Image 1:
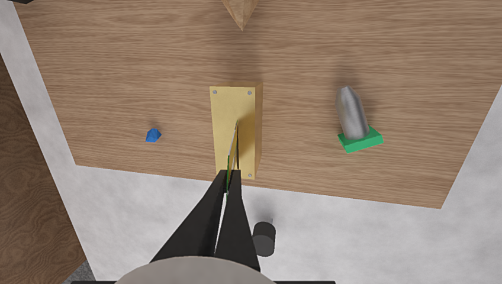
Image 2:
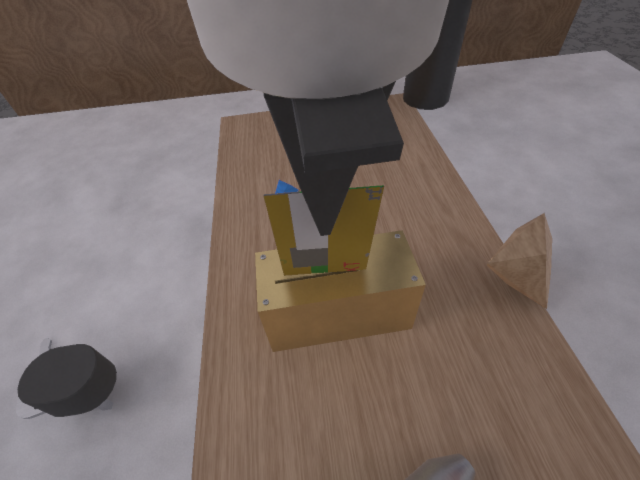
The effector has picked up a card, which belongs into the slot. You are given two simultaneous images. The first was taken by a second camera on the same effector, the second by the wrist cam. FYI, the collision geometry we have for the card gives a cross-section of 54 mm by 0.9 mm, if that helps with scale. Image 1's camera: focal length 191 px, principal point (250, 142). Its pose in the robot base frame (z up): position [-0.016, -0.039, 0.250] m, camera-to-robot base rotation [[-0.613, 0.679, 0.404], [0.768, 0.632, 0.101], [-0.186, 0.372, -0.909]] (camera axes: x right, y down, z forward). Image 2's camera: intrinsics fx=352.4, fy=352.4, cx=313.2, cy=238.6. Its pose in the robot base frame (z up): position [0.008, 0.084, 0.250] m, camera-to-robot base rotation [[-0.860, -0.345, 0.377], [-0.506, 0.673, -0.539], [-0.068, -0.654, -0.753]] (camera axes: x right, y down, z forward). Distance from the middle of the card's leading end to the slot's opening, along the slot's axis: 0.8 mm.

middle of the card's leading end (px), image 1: (236, 143)
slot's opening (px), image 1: (237, 147)
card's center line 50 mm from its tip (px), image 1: (231, 165)
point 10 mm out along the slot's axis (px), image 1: (235, 151)
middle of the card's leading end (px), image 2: (325, 272)
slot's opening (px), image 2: (317, 275)
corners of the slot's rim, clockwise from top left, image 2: (276, 281), (357, 268), (357, 270), (276, 283)
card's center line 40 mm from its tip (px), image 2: (324, 241)
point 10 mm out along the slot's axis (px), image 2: (316, 266)
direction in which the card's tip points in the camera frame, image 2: [0.03, 0.51, 0.86]
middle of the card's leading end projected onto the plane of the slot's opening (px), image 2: (325, 272)
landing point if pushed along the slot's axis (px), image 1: (236, 143)
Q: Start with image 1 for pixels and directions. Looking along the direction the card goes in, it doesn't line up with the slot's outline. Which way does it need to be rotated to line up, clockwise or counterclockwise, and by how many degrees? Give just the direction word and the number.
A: counterclockwise 5
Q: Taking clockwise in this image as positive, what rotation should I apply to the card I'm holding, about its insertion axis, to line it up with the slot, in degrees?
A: -5°
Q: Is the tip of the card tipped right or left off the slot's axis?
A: left
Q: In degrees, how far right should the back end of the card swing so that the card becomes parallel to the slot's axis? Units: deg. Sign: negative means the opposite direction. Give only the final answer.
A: -11
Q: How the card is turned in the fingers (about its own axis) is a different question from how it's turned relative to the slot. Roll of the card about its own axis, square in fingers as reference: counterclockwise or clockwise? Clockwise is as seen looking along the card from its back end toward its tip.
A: clockwise
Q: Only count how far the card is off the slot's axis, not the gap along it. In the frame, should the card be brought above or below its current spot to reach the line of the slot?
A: Below
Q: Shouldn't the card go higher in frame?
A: No
